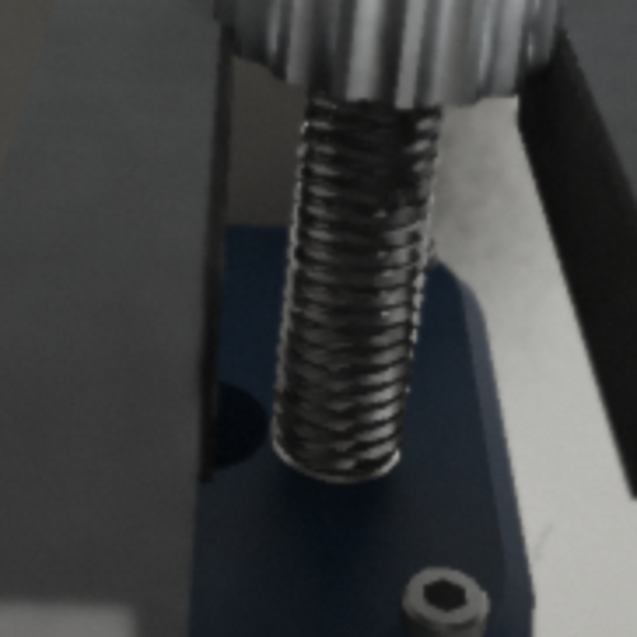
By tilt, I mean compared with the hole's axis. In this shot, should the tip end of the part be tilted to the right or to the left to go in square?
It should be tilted to the right.
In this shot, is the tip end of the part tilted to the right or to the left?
It's tilted to the left.
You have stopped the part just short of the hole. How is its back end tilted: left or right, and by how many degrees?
Right, 3°
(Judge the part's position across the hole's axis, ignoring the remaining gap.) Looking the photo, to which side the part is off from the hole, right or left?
Right
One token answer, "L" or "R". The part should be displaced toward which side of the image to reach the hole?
L
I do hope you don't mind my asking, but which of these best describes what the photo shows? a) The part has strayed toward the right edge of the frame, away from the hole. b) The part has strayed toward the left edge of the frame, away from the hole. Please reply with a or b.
a
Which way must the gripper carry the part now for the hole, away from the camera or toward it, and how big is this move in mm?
Away from the camera, 3.4 mm.
